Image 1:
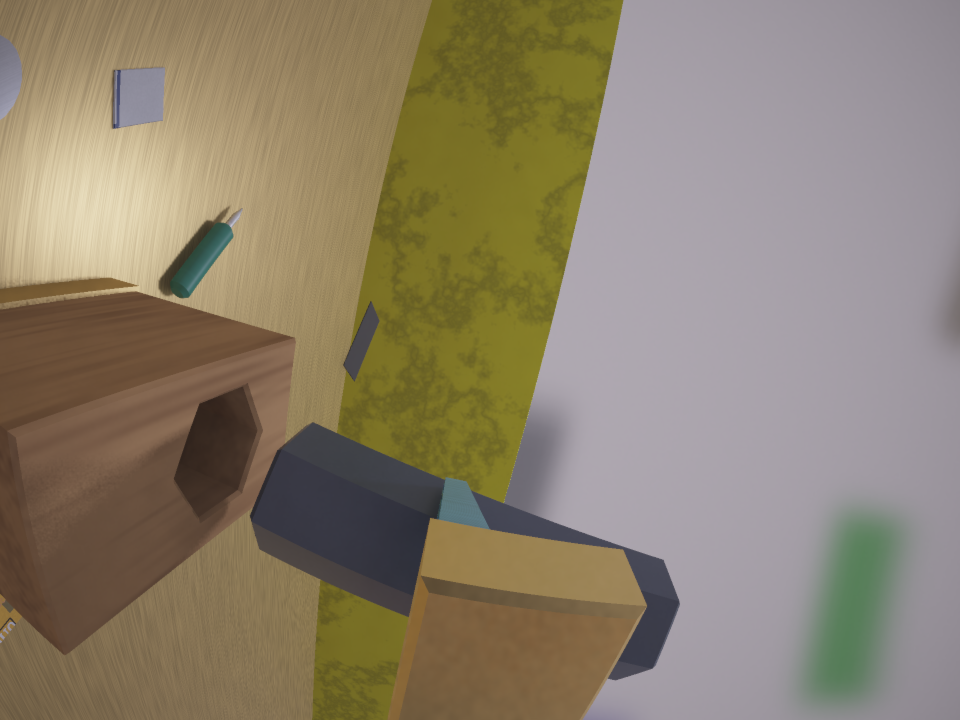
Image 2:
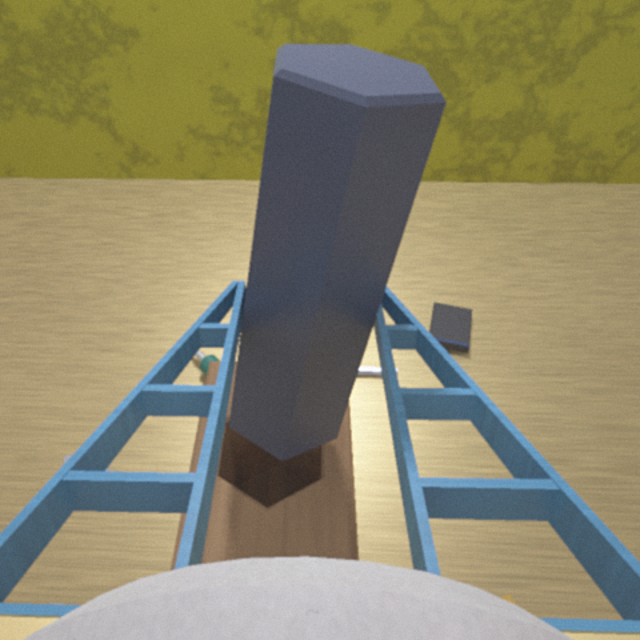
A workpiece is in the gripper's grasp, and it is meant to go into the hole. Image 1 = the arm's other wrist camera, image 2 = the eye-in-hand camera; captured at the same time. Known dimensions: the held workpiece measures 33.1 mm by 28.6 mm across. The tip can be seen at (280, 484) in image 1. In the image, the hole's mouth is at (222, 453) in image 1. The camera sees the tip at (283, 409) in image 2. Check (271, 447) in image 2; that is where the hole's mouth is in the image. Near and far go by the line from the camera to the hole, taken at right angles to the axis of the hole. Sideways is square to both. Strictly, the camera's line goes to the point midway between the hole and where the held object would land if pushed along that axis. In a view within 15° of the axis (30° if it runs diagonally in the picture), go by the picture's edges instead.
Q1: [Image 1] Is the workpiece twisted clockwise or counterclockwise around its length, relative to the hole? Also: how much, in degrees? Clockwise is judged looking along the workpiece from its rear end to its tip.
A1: 1° counterclockwise
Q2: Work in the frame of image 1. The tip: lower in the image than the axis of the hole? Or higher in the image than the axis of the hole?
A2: lower
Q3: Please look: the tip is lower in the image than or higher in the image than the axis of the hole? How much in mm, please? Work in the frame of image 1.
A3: 1 mm lower
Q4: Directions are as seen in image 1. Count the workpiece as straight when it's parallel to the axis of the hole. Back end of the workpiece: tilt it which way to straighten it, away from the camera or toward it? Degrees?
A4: Toward the camera, 10°
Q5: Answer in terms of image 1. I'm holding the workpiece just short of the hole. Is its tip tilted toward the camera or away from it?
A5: Toward the camera.
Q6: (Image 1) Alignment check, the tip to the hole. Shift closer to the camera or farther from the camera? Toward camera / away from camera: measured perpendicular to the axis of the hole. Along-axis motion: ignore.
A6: closer
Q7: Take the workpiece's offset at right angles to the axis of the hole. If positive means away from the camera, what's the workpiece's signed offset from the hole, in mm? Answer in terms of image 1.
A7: +5 mm
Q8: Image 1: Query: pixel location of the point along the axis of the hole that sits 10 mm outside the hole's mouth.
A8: (256, 467)
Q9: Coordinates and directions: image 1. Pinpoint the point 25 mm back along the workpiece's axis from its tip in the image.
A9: (378, 529)
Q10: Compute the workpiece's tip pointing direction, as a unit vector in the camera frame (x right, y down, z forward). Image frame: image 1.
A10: [-0.92, -0.38, 0.00]
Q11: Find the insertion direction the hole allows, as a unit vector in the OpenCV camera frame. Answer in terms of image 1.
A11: [-0.96, -0.25, 0.13]
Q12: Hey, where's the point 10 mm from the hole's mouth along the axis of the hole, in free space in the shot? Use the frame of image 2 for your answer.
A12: (269, 429)
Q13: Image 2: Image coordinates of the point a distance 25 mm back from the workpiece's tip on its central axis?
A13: (297, 345)
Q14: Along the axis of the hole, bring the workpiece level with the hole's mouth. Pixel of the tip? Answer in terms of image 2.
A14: (284, 438)
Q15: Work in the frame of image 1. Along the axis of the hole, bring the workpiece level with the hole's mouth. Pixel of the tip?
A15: (229, 462)
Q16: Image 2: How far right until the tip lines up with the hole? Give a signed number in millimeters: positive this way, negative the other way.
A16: -4
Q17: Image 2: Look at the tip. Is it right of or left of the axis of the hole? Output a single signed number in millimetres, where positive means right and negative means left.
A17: 4
